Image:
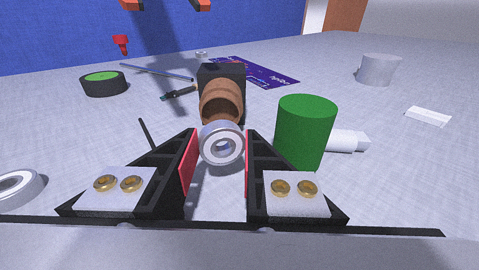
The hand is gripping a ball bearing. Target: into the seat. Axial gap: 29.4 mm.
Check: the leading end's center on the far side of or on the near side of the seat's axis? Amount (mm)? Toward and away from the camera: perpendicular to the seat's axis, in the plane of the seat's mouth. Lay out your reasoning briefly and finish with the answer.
Leading end at (220, 139), seat at (220, 115)
Gap along the axis ≈ 29.4 mm
Pushed straight in, it lands at (222, 113)
Its miss has a component of 2.0 px to the near side
Scale that way ≈ 1.33 px/mm
Offset = 2.0 / 1.33 = 1.5 mm
Answer: near side, 1.5 mm

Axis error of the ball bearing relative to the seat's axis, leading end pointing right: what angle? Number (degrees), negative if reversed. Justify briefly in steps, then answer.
Leading end at (220, 139)
10 mm back along its center line: (224, 150)
If it were straight, that would be at (219, 150)
The difference has a component of 4.7 px right
At about 2.02 px/mm, that's 4.7 / 2.02 = 2.3 mm
Its back end leans asin(2.3 / 10) = 13° that way, so its leading end points left
Answer: -13
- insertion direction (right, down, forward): [-0.03, -0.57, 0.82]
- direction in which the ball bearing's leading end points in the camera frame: [-0.27, -0.56, 0.79]
